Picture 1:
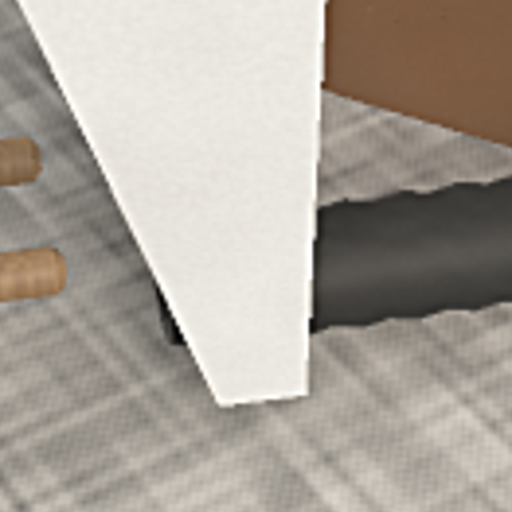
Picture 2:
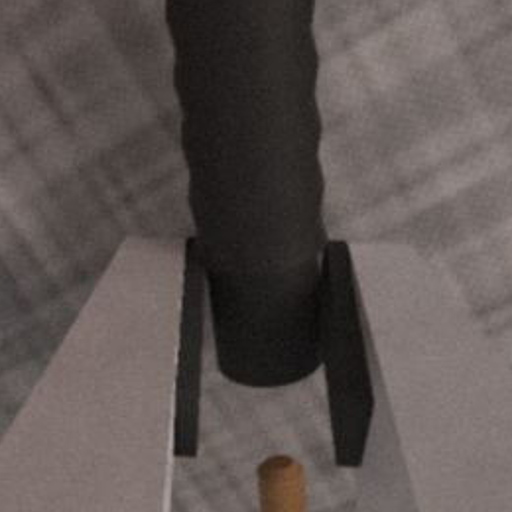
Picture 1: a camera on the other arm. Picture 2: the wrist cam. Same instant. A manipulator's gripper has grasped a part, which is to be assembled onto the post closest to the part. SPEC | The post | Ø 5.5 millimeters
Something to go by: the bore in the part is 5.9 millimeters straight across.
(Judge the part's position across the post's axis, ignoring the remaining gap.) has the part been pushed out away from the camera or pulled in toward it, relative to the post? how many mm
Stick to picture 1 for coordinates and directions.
pushed out away from the camera, 3.9 mm

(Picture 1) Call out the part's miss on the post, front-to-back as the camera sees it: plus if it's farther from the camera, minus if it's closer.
+3.9 mm

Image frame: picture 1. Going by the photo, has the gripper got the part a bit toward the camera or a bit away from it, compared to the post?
A bit away from the camera, 3.9 mm.

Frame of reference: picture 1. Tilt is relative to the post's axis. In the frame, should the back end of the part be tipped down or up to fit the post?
down

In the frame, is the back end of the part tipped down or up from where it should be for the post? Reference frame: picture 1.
up

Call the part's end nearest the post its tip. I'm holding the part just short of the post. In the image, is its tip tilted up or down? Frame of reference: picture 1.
Down

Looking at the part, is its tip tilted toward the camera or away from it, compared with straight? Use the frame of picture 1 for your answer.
away

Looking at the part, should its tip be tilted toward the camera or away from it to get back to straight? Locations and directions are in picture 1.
toward

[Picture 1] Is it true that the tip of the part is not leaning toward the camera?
Yes

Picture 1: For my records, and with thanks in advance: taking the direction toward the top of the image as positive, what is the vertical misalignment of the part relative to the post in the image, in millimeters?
-3.6 mm

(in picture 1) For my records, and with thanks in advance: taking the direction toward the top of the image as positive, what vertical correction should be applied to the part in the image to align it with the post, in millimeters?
+3.6 mm
